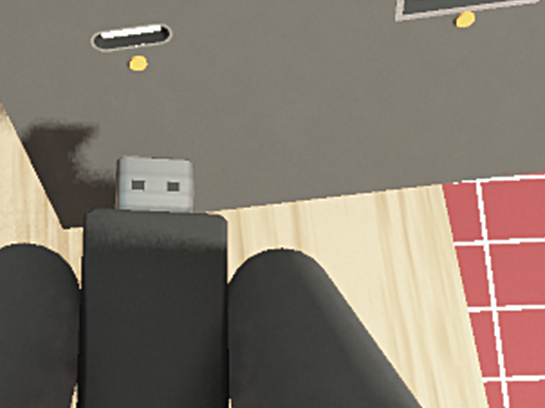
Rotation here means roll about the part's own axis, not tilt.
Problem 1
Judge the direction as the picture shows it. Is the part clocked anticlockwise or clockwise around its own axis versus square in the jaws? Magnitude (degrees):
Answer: 4° clockwise

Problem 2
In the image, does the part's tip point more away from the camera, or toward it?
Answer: Away
